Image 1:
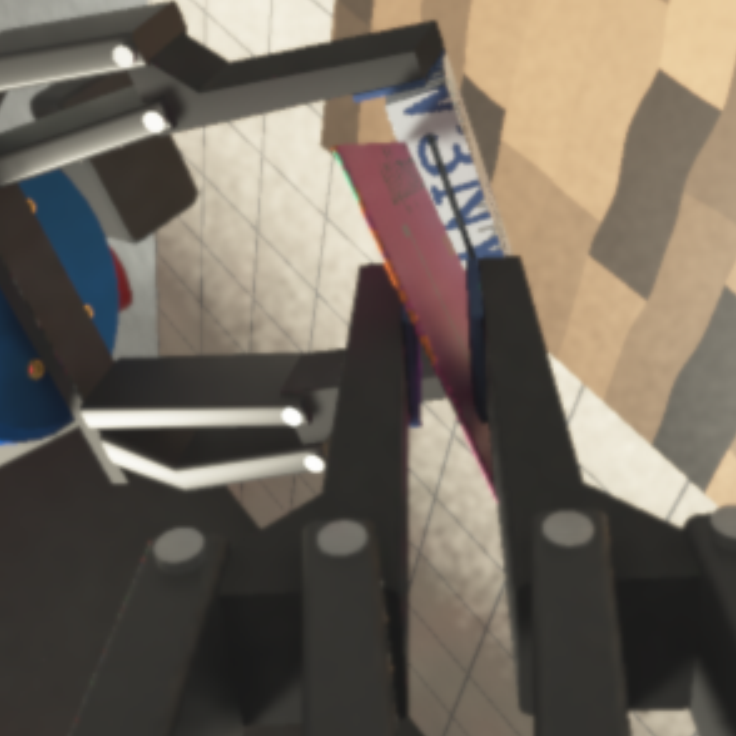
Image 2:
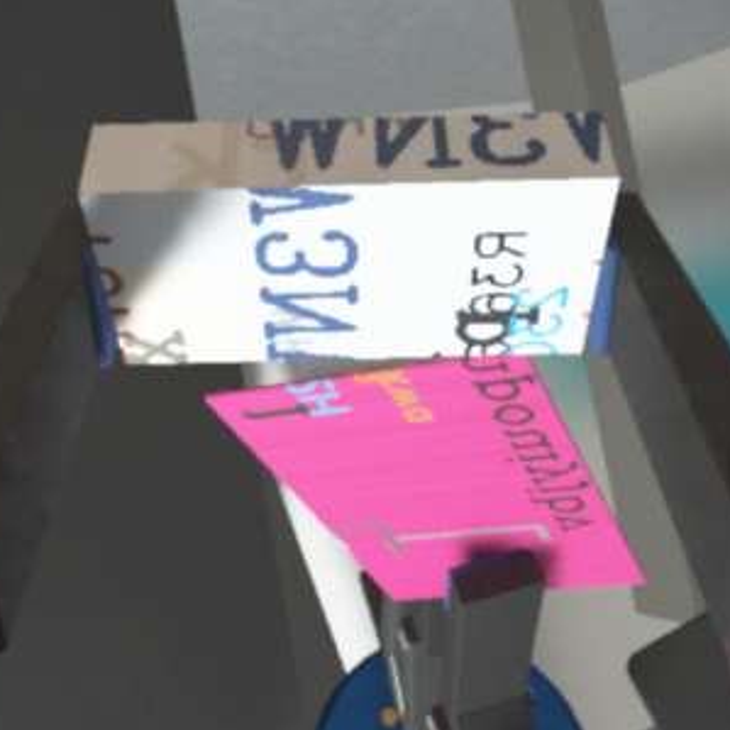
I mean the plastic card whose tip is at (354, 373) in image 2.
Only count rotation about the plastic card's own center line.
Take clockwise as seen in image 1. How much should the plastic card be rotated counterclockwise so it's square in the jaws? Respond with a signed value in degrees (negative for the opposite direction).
-21.6
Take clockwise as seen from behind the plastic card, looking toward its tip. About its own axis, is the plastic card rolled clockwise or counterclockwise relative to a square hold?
Counterclockwise
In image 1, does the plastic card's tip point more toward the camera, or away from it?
Away
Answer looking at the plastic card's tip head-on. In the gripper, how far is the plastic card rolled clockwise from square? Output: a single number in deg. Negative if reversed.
21.6
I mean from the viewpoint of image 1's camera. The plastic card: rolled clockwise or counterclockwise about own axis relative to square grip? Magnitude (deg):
Counterclockwise, 21.6 deg
